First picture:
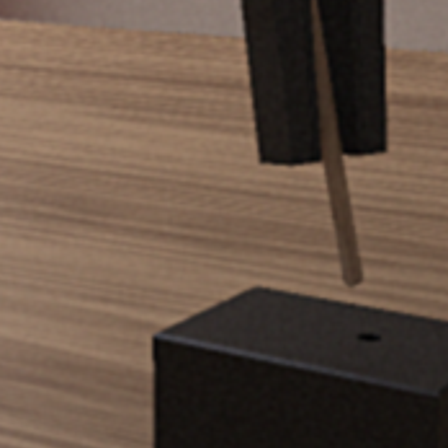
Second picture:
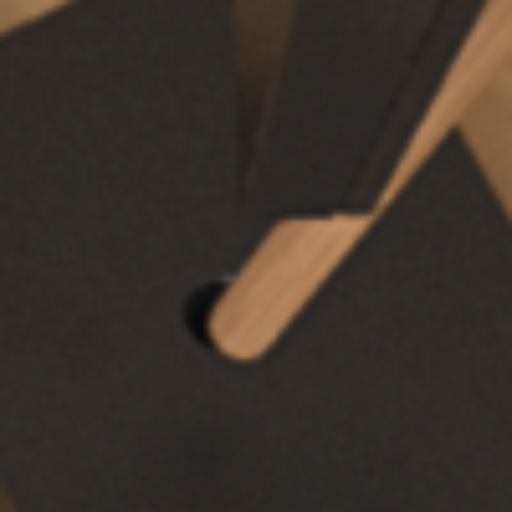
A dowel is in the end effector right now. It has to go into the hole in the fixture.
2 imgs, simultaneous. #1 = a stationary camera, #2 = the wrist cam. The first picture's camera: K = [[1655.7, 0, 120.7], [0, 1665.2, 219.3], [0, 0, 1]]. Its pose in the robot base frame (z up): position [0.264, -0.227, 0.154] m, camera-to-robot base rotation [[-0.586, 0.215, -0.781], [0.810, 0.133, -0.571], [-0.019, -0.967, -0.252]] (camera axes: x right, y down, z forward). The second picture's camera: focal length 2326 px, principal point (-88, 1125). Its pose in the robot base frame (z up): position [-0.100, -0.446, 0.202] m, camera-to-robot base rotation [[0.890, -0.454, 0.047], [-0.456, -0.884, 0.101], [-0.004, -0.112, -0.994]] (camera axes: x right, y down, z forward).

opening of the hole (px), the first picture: (369, 337)
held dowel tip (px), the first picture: (354, 282)
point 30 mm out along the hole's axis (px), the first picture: (372, 203)
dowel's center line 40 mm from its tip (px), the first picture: (323, 107)
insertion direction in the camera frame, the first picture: [0.02, 0.97, 0.25]
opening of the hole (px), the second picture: (221, 312)
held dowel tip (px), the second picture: (240, 328)
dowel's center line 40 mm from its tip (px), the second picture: (477, 28)
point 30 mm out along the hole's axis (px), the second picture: (283, 89)
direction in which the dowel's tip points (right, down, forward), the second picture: [-0.17, 0.06, 0.98]
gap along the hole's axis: 10.7 mm
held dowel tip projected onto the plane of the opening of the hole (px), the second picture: (220, 393)
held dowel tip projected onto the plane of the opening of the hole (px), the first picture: (353, 329)
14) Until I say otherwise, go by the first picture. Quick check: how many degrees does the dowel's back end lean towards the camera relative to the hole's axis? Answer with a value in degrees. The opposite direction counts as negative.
4
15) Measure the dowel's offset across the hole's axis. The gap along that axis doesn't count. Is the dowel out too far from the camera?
Yes
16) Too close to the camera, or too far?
Too far.
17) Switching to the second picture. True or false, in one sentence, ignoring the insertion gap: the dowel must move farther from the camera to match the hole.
True, it must move farther from the camera.
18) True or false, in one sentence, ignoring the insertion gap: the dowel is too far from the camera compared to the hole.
False, it is not too far from the camera.
